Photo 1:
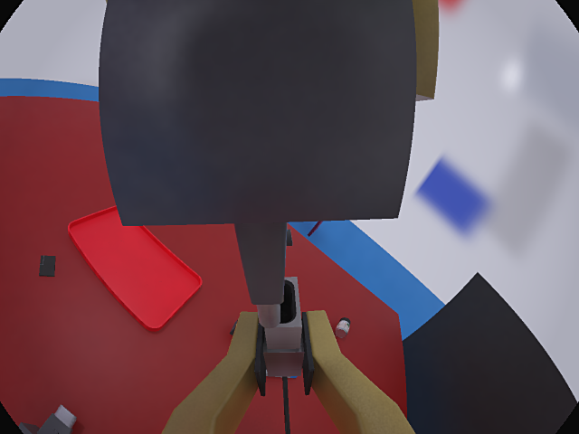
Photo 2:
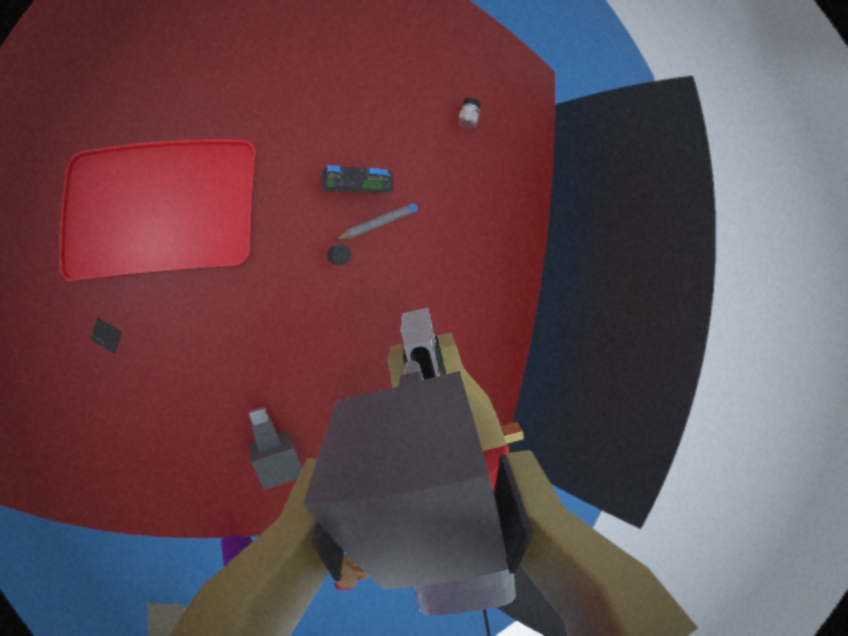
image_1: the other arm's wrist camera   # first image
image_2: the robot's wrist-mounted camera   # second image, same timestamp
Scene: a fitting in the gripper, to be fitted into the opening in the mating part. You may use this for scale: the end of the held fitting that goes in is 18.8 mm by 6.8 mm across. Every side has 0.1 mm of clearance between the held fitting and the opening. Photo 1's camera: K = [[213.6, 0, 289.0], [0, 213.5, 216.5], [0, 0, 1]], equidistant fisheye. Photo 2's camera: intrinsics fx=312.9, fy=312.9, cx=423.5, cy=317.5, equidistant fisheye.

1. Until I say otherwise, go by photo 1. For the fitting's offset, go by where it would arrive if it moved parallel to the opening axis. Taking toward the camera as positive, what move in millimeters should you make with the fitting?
-4 mm
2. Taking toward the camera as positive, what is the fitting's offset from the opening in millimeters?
4 mm
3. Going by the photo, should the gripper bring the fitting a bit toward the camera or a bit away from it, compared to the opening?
A bit away from the camera, 4 mm.
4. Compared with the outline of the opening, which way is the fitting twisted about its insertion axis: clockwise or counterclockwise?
It's twisted counterclockwise.
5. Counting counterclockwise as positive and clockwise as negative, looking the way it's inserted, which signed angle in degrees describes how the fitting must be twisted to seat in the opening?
-2°
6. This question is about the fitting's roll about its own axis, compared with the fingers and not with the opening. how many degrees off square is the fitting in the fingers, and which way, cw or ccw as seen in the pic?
14° ccw
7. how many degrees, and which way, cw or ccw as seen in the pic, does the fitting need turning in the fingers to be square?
14° cw
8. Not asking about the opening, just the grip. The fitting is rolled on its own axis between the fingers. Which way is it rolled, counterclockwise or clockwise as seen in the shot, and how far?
Counterclockwise, 14°
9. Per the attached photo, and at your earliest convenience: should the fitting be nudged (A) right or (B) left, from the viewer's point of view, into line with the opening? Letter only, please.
A
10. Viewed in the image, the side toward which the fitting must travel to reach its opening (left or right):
Right
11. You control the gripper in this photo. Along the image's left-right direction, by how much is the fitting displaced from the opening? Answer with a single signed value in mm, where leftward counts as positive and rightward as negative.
+5 mm
